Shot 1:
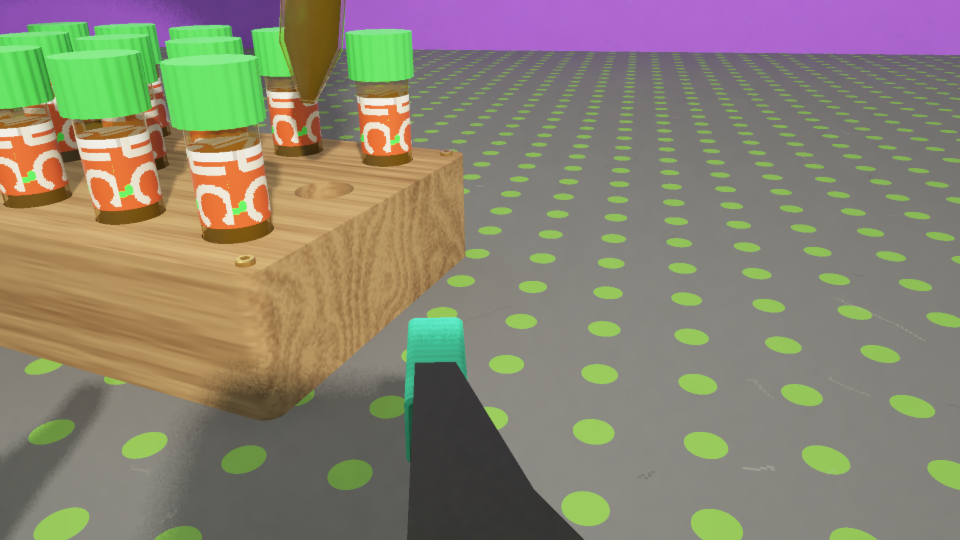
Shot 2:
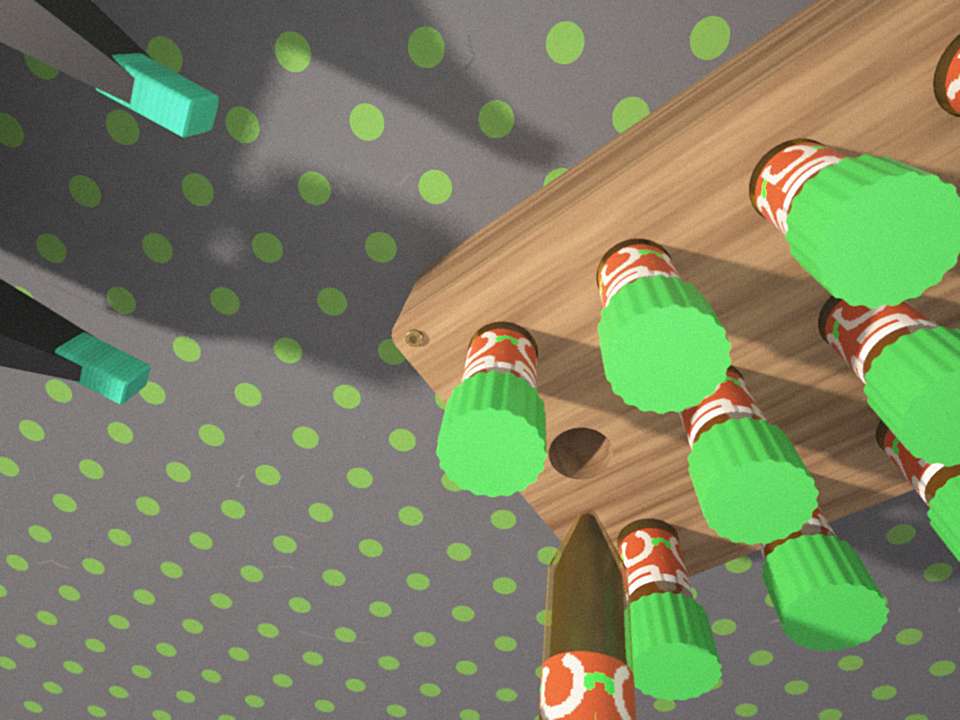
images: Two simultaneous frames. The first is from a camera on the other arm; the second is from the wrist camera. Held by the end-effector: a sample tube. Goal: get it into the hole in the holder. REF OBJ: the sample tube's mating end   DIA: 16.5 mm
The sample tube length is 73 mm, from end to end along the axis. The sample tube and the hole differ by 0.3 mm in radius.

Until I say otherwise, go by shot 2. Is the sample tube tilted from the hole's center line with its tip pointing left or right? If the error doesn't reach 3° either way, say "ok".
Right
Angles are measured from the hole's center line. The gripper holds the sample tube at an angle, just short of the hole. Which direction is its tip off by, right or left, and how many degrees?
Right, 4.4 degrees
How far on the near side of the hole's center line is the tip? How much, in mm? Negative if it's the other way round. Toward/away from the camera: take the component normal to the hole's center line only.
2
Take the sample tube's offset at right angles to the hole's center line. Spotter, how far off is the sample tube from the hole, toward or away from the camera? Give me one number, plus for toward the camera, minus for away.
+2 mm
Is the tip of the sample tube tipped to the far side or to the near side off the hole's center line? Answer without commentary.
Near side
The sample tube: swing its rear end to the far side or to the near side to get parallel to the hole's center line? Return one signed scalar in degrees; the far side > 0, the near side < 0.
-8.4
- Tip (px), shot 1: (307, 102)
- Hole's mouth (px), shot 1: (324, 190)
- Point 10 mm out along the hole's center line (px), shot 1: (320, 156)
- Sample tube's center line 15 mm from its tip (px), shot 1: (311, 45)
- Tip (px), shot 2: (587, 515)
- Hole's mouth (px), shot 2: (580, 454)
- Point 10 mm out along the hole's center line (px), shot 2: (583, 478)
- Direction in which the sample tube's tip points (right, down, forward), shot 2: [0.14, -0.60, 0.78]
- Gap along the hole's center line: 25 mm
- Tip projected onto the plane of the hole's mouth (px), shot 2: (581, 448)
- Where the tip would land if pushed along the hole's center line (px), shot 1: (318, 191)
